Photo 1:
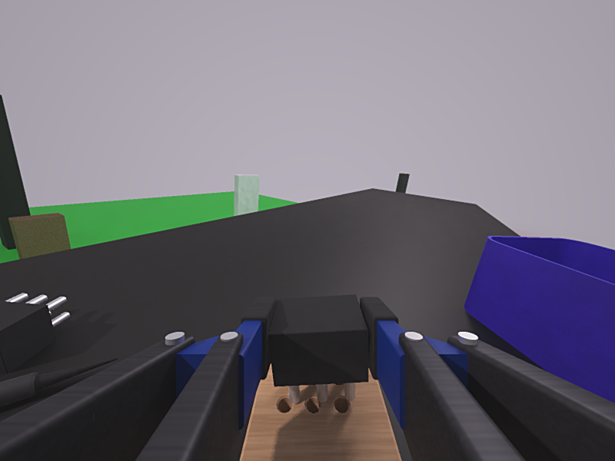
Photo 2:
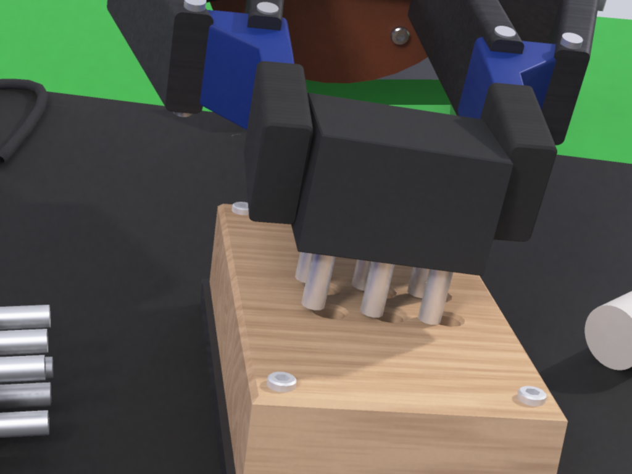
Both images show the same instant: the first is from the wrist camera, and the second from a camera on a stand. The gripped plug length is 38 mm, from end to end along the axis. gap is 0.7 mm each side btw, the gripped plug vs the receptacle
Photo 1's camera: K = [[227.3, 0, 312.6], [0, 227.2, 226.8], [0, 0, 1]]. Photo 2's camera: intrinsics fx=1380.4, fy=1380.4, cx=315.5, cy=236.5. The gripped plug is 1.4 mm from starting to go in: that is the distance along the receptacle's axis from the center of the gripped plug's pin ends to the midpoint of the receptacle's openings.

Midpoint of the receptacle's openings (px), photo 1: [313, 390]
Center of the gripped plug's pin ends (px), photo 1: [322, 384]
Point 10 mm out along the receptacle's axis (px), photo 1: [313, 373]
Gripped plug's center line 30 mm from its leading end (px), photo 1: [318, 327]
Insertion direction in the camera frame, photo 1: [0.00, 0.96, 0.28]
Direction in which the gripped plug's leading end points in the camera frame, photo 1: [0.06, 0.97, 0.23]
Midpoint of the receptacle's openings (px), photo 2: [383, 302]
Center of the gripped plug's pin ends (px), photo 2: [366, 298]
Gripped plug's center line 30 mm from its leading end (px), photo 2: [398, 162]
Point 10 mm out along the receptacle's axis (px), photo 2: [390, 258]
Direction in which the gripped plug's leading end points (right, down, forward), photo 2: [-0.19, 0.90, 0.38]
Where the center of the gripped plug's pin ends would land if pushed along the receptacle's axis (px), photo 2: [366, 304]
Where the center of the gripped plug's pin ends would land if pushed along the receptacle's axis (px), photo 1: [321, 386]
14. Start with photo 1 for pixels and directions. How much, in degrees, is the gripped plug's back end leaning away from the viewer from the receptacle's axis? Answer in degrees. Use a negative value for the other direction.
2.9
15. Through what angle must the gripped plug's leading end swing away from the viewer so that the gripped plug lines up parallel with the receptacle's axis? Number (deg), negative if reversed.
2.9
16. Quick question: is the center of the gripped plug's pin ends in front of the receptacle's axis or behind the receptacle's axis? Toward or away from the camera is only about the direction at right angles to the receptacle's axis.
Behind
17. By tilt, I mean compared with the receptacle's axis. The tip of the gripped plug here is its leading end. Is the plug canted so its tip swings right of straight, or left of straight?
Right
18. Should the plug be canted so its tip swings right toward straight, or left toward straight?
Left
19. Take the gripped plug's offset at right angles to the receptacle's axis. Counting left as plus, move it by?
4 mm
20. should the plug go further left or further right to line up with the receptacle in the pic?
further left
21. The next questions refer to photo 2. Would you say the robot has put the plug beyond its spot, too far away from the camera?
No
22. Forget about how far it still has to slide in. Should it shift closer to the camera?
No
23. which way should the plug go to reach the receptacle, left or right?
right
